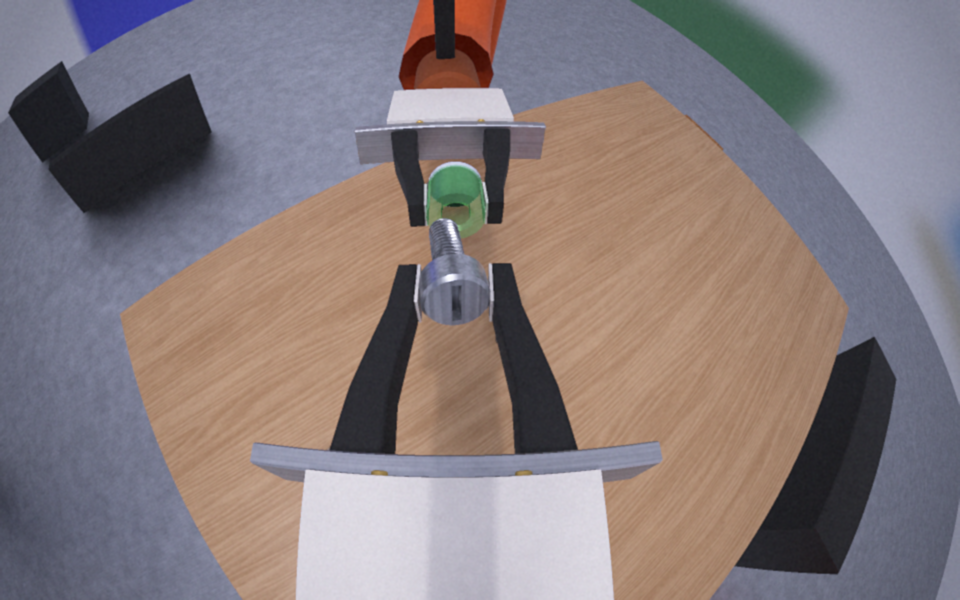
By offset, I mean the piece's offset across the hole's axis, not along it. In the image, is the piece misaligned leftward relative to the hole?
Yes
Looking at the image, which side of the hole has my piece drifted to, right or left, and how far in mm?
Left, 5.1 mm
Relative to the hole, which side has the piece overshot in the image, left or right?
Left
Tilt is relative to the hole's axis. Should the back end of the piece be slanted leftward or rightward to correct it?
It should be slanted leftward.
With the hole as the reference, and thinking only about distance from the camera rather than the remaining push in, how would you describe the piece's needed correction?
Further from the camera
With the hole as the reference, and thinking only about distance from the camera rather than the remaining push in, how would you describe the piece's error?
Closer to the camera than the target
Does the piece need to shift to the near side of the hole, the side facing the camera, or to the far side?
far
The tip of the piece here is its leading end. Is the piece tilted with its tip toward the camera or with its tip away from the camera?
It's tilted 7° with its tip away from the camera.
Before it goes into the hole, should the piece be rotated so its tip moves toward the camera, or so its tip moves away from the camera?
It should be rotated so its tip moves toward the camera.
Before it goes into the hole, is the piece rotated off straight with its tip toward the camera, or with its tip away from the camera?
It's rotated with its tip away from the camera.
